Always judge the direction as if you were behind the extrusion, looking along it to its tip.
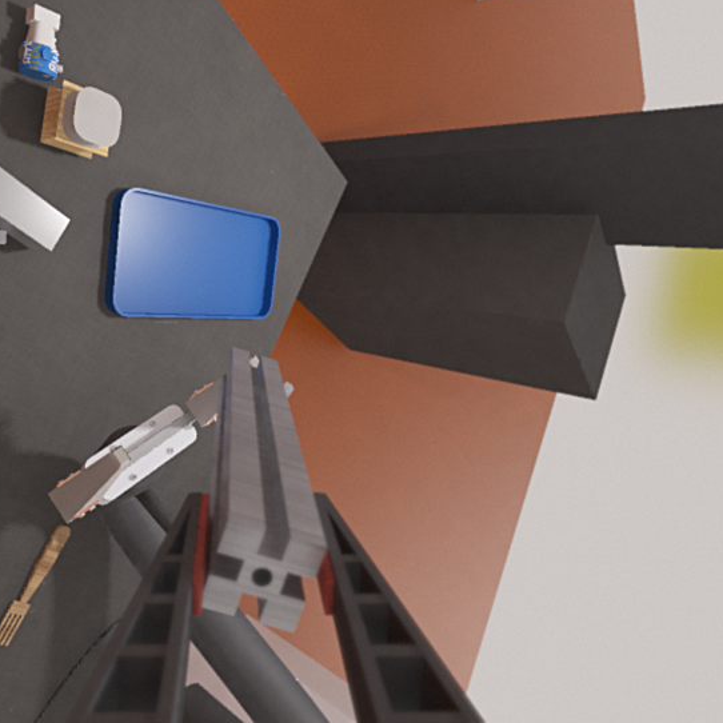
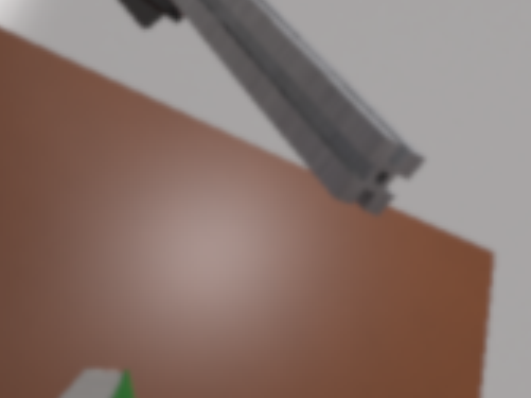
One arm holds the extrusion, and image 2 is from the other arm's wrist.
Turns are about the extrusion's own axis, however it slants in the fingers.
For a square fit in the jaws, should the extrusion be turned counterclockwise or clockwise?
Counterclockwise

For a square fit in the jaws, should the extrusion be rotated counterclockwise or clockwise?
Counterclockwise
